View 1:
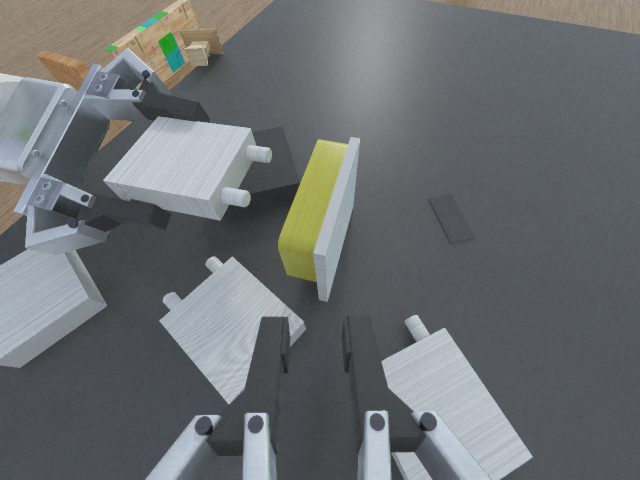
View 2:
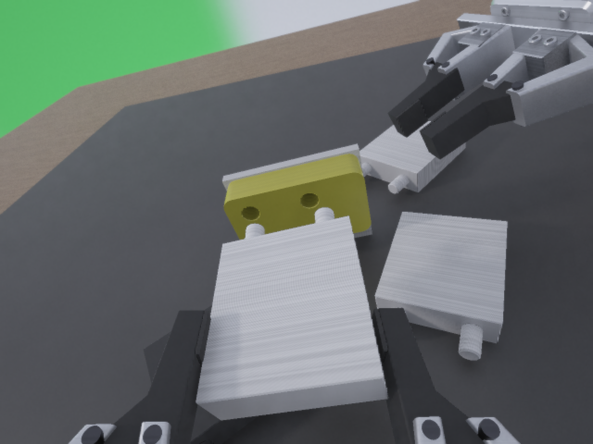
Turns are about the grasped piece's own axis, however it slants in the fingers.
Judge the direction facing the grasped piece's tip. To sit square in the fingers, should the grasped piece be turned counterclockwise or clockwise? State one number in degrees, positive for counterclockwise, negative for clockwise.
16.1

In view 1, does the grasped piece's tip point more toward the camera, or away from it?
toward
